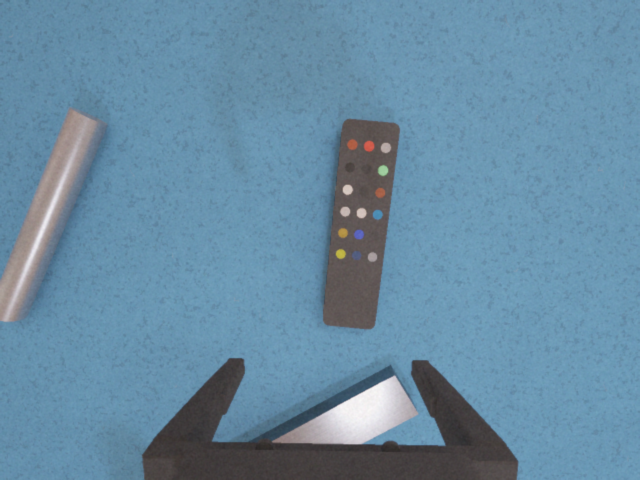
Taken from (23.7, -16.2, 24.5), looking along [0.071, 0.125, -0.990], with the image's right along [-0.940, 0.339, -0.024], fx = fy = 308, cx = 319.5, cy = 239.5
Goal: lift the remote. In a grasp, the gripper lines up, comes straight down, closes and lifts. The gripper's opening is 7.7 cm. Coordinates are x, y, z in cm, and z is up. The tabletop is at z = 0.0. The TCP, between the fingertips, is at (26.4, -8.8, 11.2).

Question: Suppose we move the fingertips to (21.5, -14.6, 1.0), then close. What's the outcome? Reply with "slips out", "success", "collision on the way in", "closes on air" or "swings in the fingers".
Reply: success

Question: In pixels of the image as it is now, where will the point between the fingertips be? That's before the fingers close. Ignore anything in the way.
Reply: (361, 206)

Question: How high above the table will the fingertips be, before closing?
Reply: 1.0 cm
